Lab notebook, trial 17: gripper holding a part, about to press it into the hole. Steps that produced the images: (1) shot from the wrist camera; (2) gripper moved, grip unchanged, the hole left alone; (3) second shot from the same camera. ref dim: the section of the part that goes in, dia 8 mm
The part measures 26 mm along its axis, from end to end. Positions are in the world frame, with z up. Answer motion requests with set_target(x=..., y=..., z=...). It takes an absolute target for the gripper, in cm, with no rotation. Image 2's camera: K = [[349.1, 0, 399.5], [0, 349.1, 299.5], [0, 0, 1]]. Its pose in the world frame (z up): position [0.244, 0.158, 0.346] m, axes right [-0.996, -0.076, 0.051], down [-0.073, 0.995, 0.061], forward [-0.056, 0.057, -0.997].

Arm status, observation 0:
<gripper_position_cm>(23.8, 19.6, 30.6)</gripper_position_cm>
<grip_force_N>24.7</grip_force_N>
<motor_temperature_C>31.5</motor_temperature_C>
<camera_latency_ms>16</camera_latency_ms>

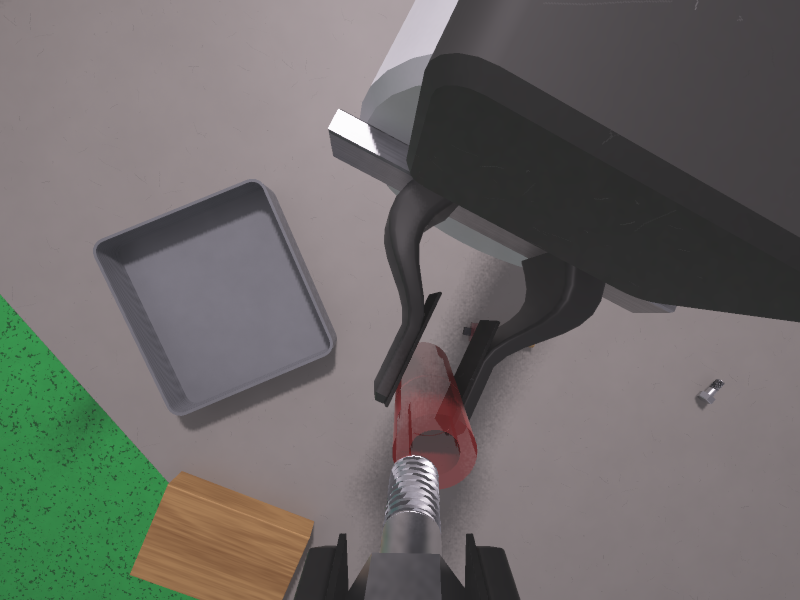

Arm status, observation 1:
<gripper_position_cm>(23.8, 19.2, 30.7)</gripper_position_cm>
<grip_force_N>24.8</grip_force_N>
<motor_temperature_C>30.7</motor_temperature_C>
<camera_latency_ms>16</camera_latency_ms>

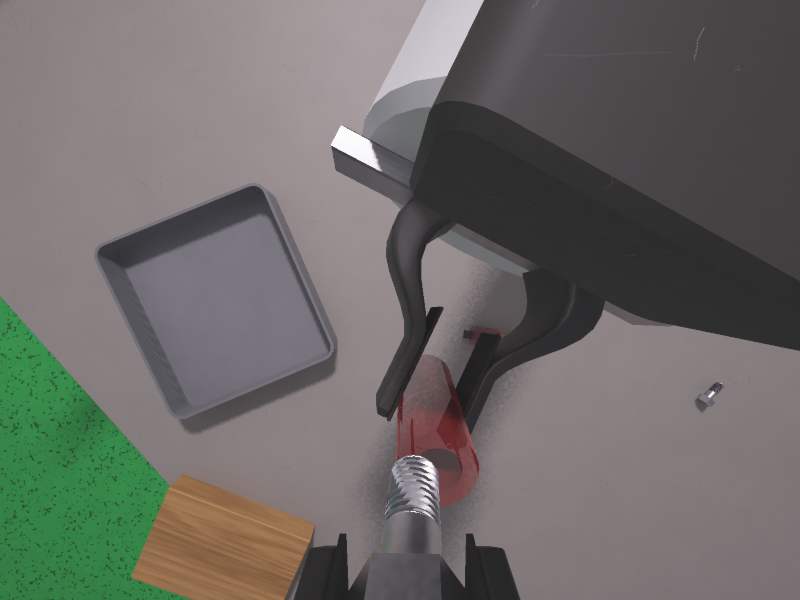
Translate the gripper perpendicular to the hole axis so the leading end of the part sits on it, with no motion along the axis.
set_target(x=23.4, y=19.2, z=30.7)

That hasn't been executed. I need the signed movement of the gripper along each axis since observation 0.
(0.0, -0.4, 0.1)

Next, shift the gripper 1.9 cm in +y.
set_target(x=23.8, y=21.1, z=30.7)
